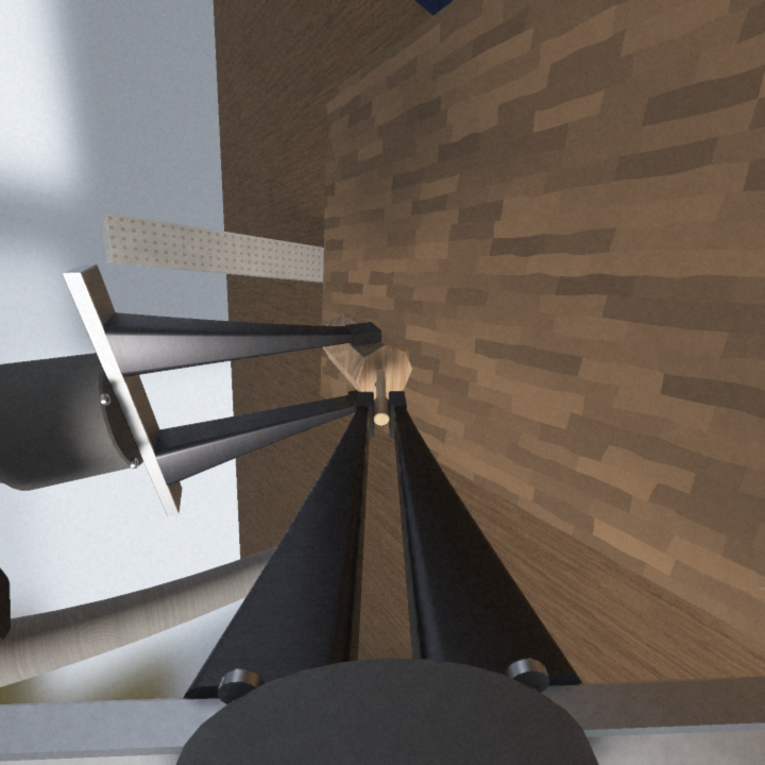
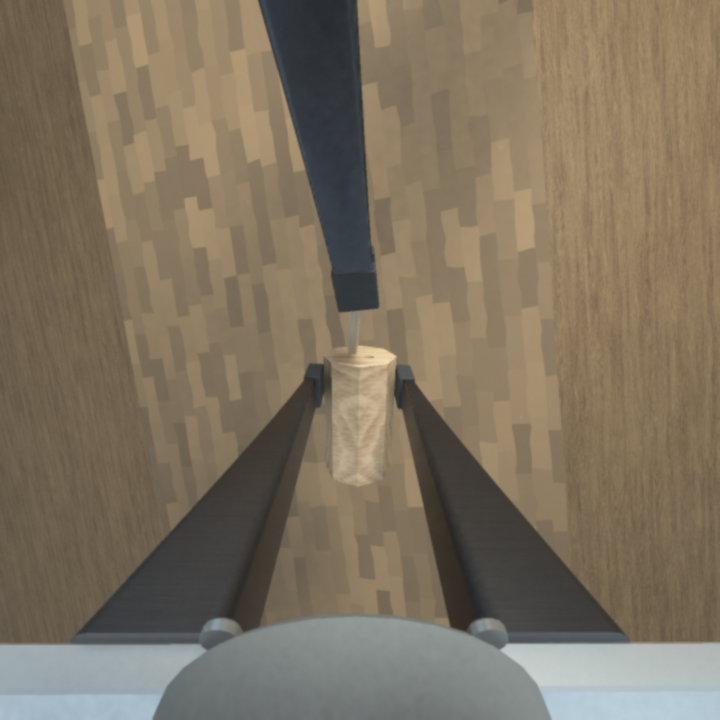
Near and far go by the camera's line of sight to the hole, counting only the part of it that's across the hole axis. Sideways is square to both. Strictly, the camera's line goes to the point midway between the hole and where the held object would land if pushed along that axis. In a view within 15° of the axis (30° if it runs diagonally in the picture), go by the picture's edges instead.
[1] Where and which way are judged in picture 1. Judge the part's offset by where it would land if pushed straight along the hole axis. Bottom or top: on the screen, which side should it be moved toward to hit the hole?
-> bottom
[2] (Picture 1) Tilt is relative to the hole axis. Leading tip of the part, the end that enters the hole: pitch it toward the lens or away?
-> Toward the lens
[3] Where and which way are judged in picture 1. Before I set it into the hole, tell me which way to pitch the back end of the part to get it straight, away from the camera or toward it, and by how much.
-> Away from the camera by 15°
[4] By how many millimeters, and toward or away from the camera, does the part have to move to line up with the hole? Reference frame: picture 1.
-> 6 mm away from the camera.
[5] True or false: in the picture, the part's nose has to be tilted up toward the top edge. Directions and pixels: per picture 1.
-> False
